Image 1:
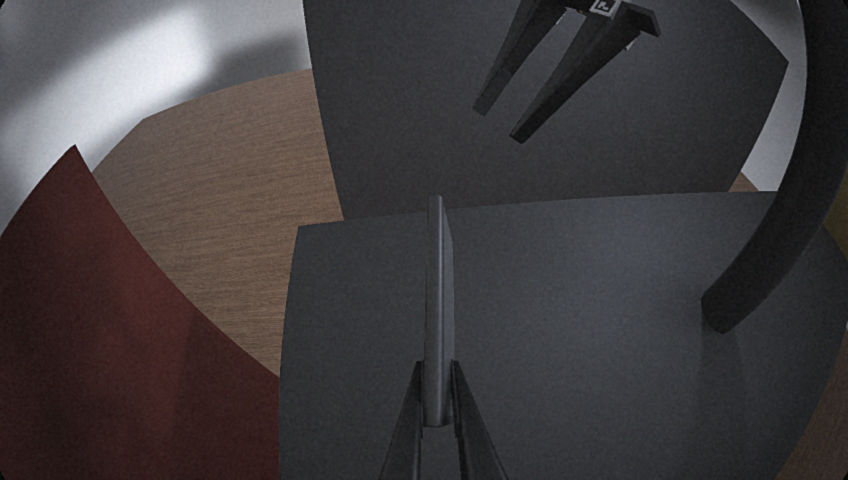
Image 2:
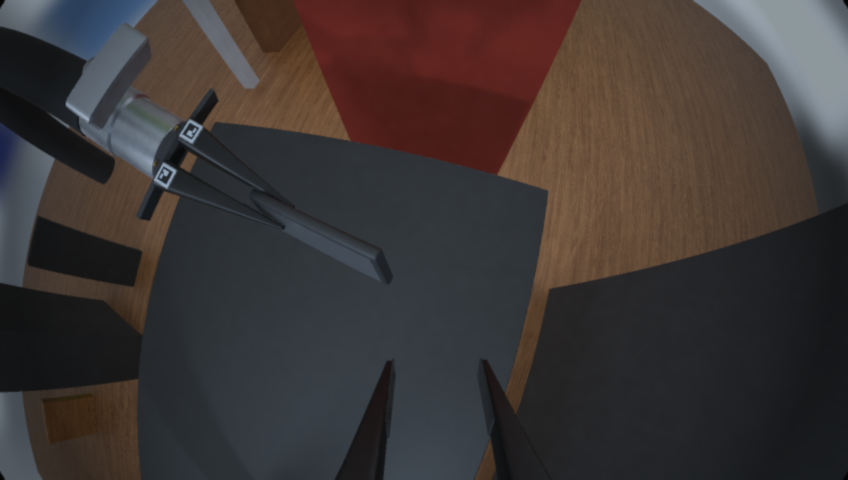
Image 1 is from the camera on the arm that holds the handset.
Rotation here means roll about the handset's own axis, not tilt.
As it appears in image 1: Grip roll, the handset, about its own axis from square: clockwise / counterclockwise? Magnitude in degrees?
12° counterclockwise

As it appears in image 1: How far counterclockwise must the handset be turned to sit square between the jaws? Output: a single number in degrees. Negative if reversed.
-12

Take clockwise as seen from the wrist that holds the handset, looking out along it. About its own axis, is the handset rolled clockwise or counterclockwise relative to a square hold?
counterclockwise

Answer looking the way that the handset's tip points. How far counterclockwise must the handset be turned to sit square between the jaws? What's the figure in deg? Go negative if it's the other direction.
-12
